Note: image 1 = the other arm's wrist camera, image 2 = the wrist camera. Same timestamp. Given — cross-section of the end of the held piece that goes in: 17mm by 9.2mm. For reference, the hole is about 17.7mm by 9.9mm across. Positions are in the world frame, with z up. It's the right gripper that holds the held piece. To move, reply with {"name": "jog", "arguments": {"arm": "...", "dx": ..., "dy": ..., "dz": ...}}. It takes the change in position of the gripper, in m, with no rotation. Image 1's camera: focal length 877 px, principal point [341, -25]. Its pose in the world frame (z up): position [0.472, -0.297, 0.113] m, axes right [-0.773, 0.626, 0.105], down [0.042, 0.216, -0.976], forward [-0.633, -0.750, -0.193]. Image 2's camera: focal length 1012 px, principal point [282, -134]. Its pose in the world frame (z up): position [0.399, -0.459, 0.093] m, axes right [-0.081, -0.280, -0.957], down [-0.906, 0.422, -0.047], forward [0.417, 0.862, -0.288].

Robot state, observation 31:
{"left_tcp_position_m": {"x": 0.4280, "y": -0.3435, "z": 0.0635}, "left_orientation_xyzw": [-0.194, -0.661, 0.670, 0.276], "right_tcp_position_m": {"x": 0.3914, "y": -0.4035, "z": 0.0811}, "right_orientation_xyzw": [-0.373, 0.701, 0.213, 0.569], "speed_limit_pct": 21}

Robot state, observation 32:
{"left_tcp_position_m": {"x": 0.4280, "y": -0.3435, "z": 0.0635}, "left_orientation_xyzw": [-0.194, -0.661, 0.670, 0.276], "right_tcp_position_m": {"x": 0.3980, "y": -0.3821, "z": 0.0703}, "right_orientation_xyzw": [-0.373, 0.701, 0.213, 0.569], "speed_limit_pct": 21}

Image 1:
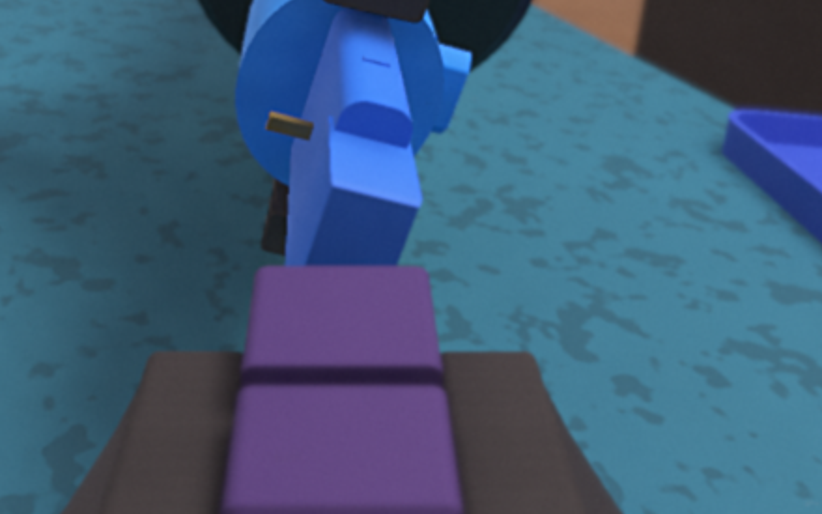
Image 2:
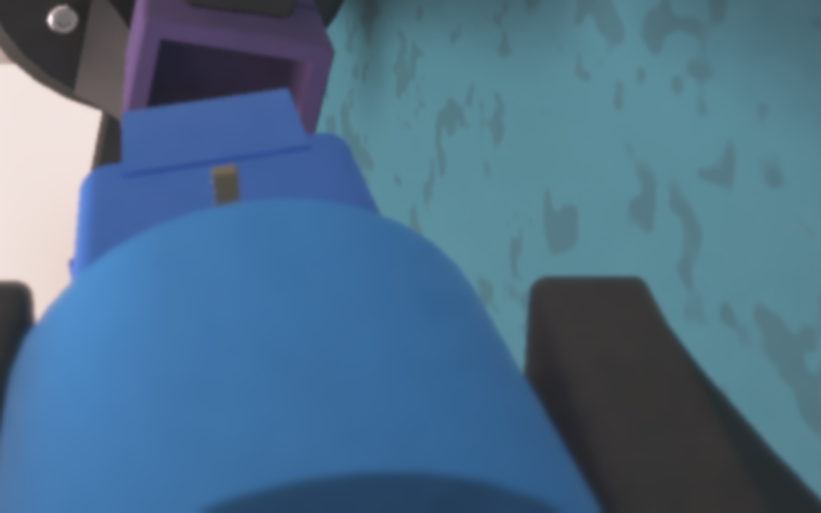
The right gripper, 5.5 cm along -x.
{"name": "jog", "arguments": {"arm": "right", "dx": -0.0550, "dy": 0.0000, "dz": 0.0000}}

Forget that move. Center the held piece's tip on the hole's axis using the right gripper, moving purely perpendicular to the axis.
{"name": "jog", "arguments": {"arm": "right", "dx": 0.0003, "dy": -0.0007, "dz": -0.0026}}

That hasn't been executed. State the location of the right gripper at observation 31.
{"x": 0.3914, "y": -0.4035, "z": 0.0811}
